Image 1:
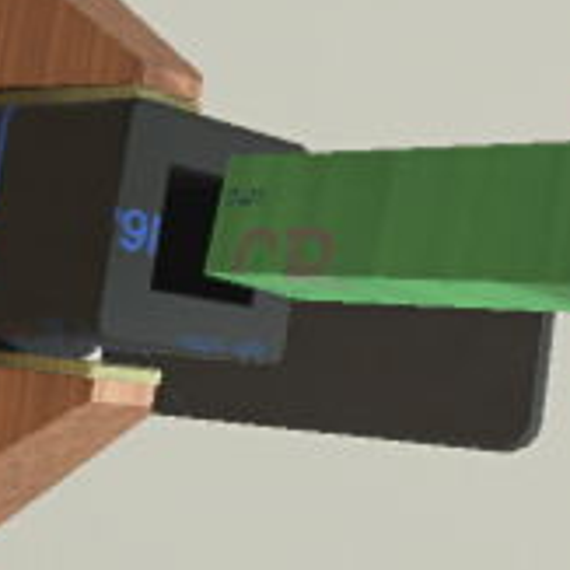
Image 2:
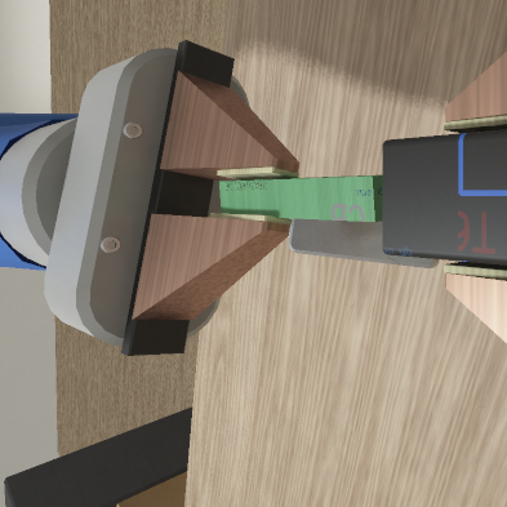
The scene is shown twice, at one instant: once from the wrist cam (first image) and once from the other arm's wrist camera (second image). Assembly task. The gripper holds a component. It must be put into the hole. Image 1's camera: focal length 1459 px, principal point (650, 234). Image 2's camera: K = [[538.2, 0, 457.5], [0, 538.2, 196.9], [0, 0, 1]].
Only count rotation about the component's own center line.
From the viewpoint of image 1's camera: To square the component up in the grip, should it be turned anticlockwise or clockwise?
anticlockwise

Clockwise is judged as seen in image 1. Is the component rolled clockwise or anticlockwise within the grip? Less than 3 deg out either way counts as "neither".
clockwise

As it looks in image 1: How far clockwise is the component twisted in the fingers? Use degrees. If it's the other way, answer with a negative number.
14

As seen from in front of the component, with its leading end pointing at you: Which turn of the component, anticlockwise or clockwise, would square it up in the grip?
clockwise
